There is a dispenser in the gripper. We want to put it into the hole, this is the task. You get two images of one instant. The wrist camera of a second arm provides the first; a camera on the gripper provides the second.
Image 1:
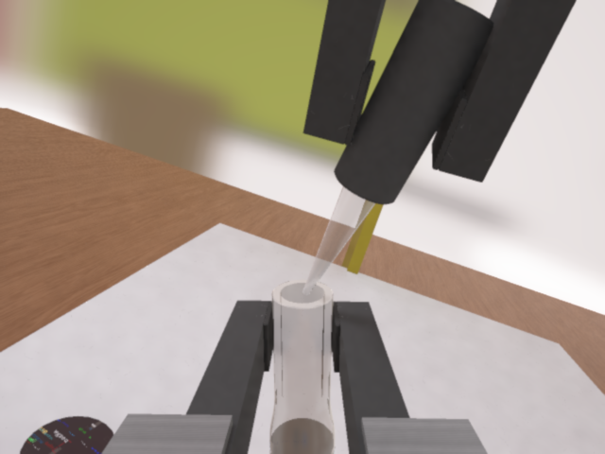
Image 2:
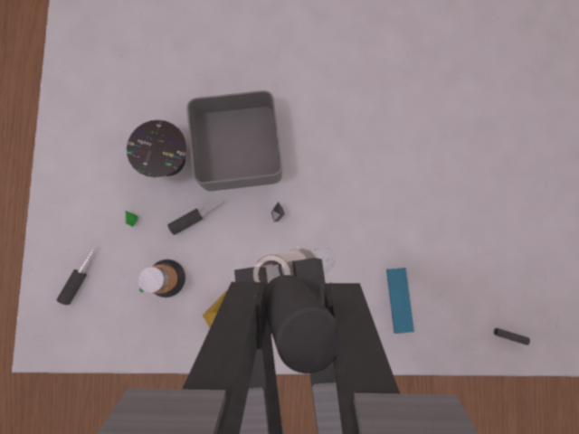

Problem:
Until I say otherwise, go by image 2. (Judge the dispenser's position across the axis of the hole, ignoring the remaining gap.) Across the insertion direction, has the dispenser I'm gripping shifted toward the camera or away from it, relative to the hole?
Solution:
It has shifted toward the camera.
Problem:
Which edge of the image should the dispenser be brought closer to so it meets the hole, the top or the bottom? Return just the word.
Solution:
top
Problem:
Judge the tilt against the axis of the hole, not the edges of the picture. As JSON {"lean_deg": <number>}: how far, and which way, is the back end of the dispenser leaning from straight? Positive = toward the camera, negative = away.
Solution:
{"lean_deg": 22}
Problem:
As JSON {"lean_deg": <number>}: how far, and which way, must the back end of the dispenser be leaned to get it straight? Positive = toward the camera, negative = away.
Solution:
{"lean_deg": -22}
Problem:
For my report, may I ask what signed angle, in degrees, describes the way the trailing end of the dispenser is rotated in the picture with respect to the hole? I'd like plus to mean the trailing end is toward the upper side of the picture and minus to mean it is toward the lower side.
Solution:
-13°
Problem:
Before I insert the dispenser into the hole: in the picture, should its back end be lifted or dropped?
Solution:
Lifted
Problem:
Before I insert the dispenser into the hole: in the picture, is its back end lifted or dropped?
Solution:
Dropped
